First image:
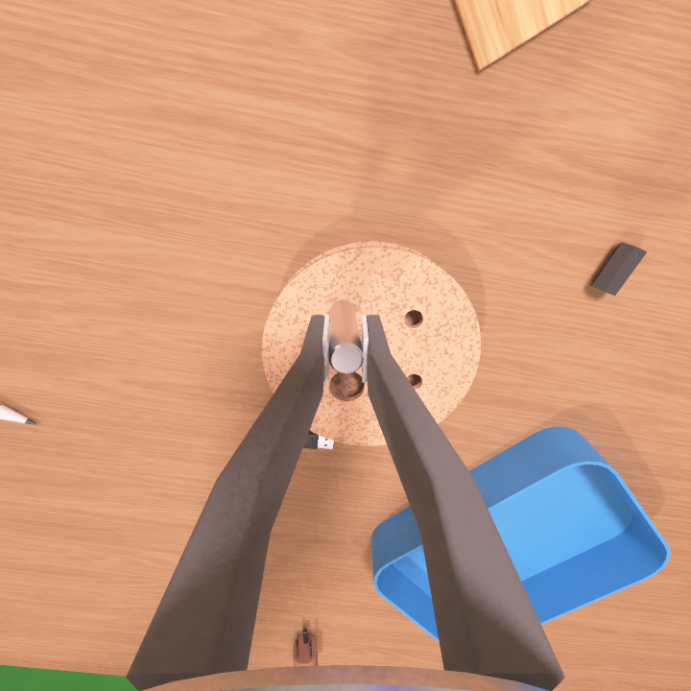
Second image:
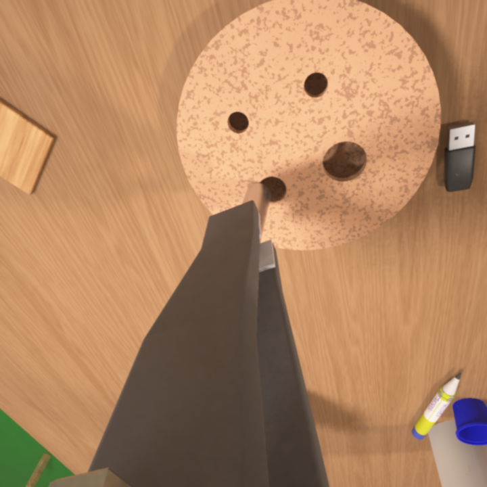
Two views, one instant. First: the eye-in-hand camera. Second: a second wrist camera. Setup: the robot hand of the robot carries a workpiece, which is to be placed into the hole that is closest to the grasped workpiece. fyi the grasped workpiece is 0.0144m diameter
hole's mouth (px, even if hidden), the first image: x=342, y=324
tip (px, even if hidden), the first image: x=342, y=311
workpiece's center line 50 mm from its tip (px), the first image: x=345, y=346
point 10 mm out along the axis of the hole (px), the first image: x=341, y=330
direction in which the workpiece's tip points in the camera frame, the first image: [-0.03, -0.40, 0.92]
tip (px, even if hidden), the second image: x=258, y=193
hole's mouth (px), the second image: x=272, y=189
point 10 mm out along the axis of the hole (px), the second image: x=270, y=198
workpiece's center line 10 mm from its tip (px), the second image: x=256, y=202
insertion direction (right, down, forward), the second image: [0.15, -0.59, 0.79]
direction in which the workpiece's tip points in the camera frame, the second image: [0.17, -0.57, 0.81]
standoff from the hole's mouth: 1 mm
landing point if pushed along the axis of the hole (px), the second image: x=258, y=193
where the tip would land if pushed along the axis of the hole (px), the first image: x=342, y=311
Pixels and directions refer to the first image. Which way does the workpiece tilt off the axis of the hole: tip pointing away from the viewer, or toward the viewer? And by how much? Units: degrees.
0°
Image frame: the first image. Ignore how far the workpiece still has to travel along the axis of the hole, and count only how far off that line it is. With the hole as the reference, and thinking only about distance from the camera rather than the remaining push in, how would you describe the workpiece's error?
Closer to the camera than the target
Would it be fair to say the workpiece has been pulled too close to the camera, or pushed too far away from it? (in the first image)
pulled
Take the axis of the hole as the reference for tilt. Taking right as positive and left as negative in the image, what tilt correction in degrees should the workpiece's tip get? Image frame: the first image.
2°
